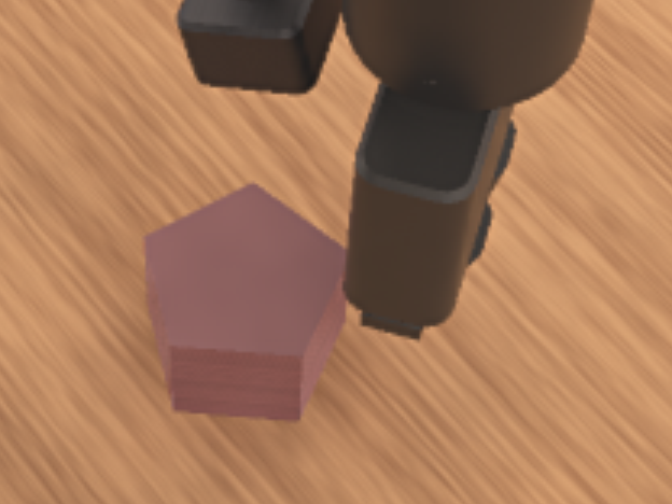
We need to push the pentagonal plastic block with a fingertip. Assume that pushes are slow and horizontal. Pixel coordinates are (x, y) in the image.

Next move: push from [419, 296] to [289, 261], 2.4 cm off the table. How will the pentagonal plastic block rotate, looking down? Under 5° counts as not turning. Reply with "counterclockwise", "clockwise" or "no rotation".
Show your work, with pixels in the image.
In the image, it goes mostly left.
The center of mass is at [243, 308]. Projected to the push's height, it's at [244, 297].
The push's line passes above the center of mass.
Pushing left, above the center of mass, turns it counterclockwise.
Answer: counterclockwise
